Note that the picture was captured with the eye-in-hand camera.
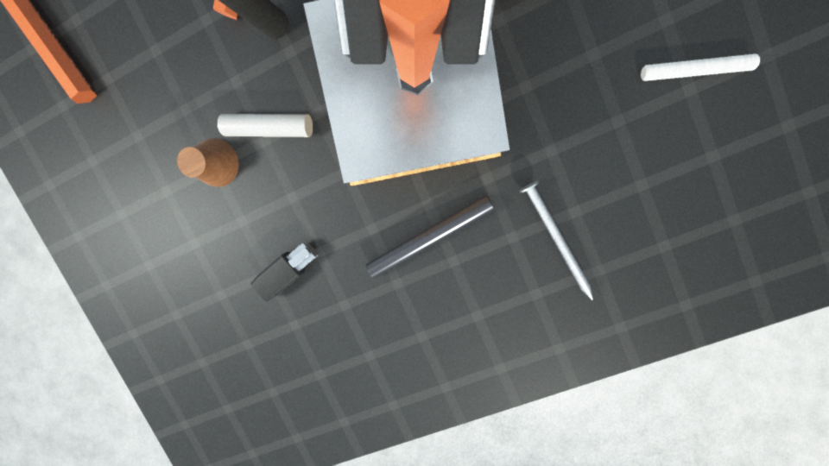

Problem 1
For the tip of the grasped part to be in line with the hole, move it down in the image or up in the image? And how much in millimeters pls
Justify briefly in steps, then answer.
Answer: Tip at (414, 69), hole at (414, 75)
Gap along the axis ≈ 7.8 mm
Pushed straight in, it lands at (414, 74)
Its miss has a component of 0.8 px up in the image
Scale that way ≈ 2.41 px/mm
Offset = 0.8 / 2.41 = 0.3 mm
Final answer: Down, 0.3 mm
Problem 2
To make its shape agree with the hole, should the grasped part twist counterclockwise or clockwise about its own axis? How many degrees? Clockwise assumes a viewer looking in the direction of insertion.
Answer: Counterclockwise, 11°
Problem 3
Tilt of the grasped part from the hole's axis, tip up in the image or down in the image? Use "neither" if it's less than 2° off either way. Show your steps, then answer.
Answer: Tip at (414, 69)
50 mm back along its center line: (414, 40)
If it were straight, that would be at (414, 19)
The difference has a component of 20.7 px down in the image
At about 3.78 px/mm, that's 20.7 / 3.78 = 5.5 mm
Its back end leans asin(5.5 / 50) = 6° that way, so its tip points up in the image
Final answer: Up
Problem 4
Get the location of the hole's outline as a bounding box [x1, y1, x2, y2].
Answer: [398, 58, 430, 92]
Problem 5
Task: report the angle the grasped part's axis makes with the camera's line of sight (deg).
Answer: 9°
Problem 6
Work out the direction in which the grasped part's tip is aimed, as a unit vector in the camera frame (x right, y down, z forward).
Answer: [0.00, -0.26, 0.97]
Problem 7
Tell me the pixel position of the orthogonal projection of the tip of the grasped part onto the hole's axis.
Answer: (414, 70)
